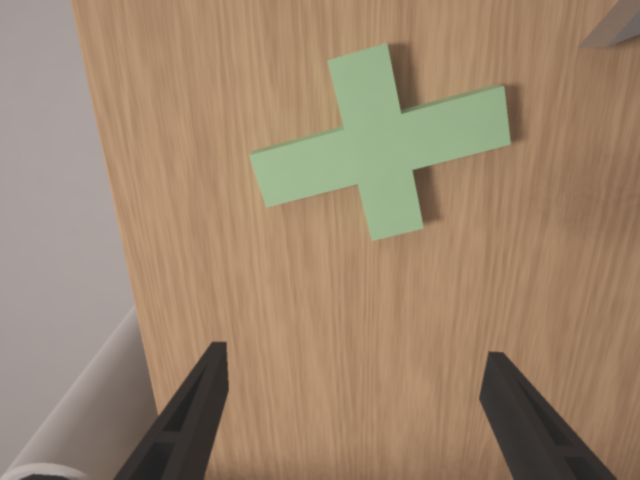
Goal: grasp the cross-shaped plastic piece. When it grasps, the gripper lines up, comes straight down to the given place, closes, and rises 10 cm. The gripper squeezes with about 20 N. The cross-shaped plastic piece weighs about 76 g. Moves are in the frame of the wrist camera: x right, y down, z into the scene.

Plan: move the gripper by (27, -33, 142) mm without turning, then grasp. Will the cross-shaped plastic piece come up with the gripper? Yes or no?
No
